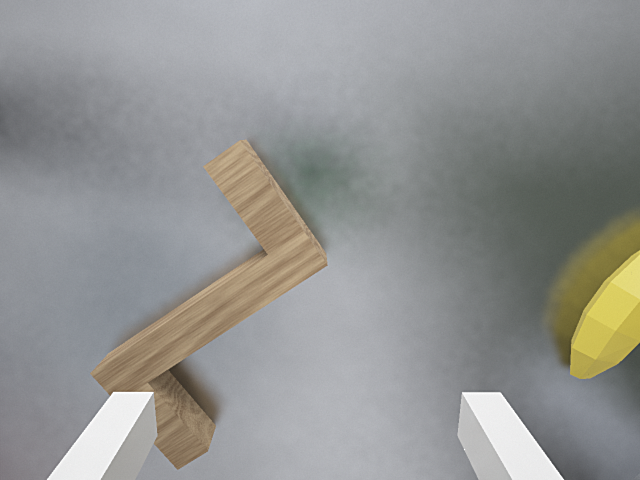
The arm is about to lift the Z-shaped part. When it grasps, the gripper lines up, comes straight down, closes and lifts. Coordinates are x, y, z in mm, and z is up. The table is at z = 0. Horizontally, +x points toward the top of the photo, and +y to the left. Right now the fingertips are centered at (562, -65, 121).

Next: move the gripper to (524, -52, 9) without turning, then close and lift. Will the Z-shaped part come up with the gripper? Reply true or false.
false

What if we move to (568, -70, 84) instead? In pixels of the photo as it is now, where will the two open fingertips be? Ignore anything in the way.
(208, 329) and (439, 330)

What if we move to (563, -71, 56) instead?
(229, 308) and (421, 309)

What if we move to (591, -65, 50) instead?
(212, 236) and (405, 238)

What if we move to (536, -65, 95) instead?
(191, 436) and (426, 436)
